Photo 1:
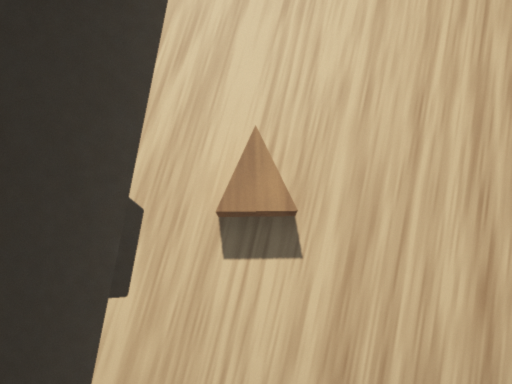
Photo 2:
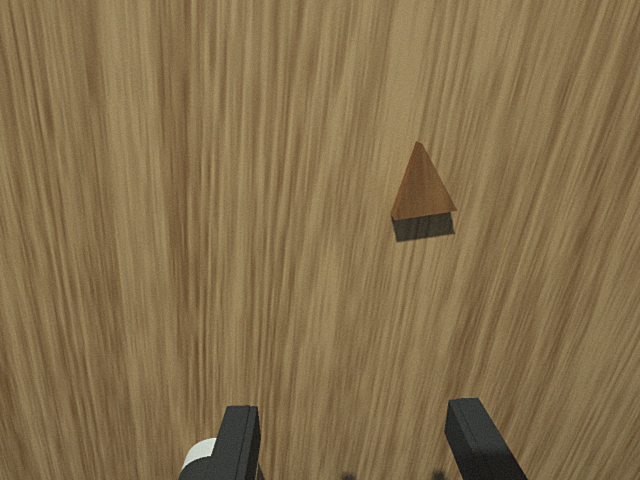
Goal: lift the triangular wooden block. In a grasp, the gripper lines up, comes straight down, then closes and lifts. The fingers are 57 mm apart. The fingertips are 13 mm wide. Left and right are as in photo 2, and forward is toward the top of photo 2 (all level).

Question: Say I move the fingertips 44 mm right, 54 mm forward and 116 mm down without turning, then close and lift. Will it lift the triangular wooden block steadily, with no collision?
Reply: Yes.

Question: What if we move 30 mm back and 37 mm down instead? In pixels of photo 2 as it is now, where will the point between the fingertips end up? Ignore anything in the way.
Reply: [341, 400]

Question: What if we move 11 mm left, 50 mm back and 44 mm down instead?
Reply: [315, 423]

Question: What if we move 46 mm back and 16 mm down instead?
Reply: [344, 471]

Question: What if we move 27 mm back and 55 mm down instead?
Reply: [338, 366]

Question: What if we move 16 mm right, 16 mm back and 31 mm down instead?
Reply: [382, 383]

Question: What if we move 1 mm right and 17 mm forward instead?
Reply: [359, 373]

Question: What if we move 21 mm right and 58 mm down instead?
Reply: [384, 312]
